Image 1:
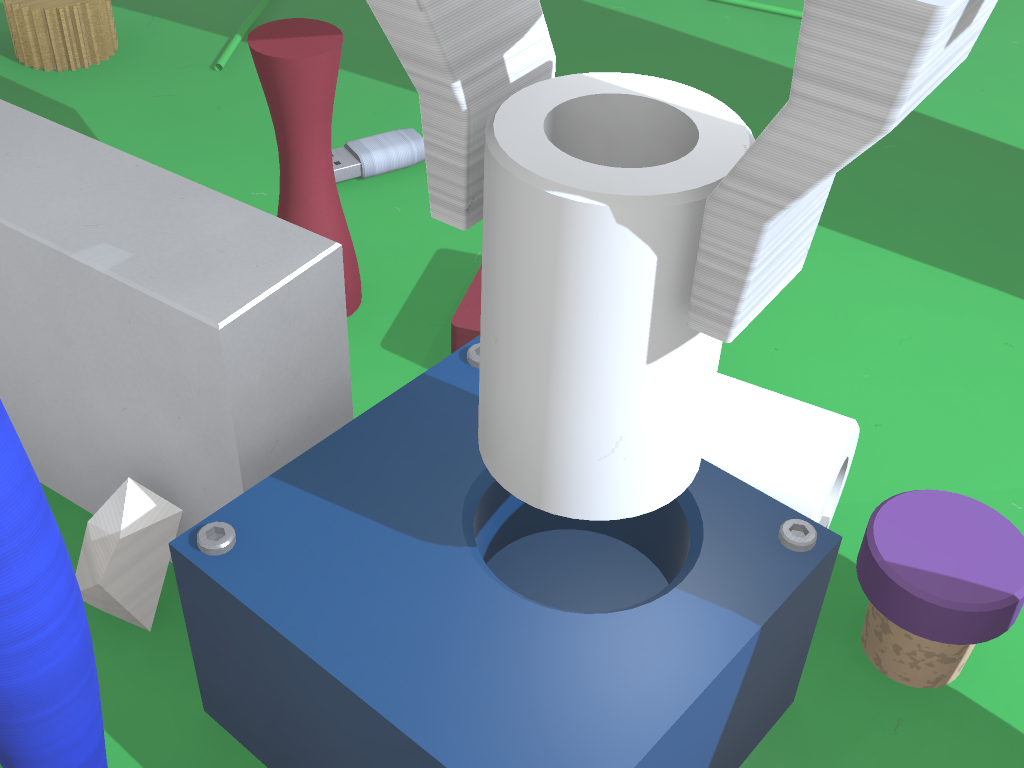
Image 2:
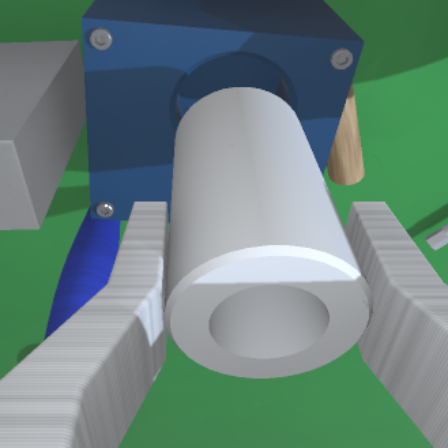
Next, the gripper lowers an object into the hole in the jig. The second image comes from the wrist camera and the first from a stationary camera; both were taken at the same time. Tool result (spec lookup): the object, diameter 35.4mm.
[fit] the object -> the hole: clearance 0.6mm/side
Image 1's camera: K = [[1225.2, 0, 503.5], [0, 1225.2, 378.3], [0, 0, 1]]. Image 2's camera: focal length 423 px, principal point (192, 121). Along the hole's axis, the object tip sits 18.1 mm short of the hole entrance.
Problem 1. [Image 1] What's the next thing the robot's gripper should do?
It's lined up and straight, so guide it straight in.
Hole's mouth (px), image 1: (582, 519)
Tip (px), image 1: (589, 439)
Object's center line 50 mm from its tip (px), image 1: (617, 160)
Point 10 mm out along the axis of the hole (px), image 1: (586, 476)
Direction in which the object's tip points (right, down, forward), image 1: [-0.03, 0.77, 0.64]
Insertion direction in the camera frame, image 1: [-0.03, 0.77, 0.64]
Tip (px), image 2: (238, 143)
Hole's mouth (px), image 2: (233, 111)
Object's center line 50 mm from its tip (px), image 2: (264, 300)
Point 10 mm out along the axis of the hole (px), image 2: (235, 128)
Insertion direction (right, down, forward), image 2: [0.00, -0.51, 0.86]
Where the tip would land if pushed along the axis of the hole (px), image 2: (232, 111)
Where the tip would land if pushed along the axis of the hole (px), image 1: (581, 519)
